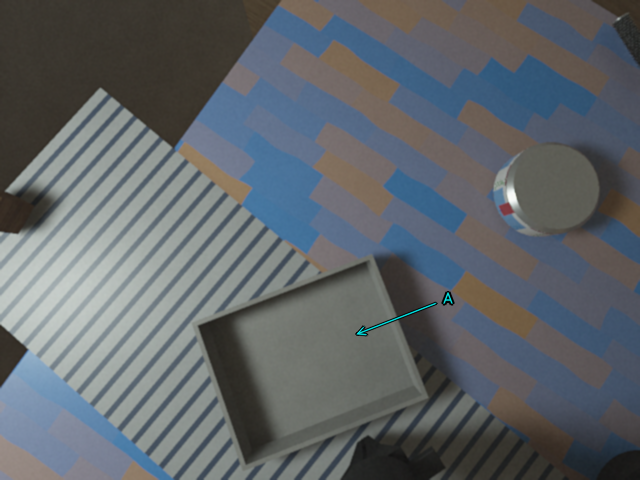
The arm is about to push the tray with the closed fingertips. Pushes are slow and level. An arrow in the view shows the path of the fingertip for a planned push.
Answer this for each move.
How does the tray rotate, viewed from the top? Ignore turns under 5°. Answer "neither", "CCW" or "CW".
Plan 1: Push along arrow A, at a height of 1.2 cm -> neither
